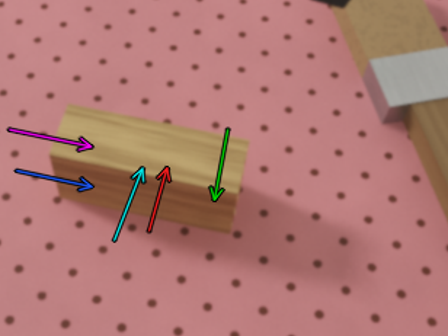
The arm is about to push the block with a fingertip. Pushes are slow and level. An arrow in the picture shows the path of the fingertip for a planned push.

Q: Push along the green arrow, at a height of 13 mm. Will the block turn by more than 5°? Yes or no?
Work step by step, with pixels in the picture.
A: The push goes from [227, 129] to [214, 199].
In the picture, it goes mostly down.
The center of mass is at [150, 170].
The push's line passes right of the center of mass.
Pushing down, right of the center of mass, turns it clockwise.
Answer: Yes
